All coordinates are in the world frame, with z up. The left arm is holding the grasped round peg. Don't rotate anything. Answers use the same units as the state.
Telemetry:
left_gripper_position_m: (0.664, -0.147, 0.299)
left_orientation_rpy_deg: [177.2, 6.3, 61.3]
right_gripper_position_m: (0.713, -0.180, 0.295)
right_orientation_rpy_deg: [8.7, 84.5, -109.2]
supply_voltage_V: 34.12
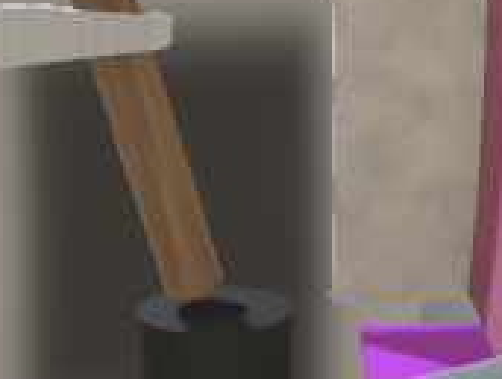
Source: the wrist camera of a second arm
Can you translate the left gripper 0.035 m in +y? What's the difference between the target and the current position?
(0.000, 0.035, 0.000)
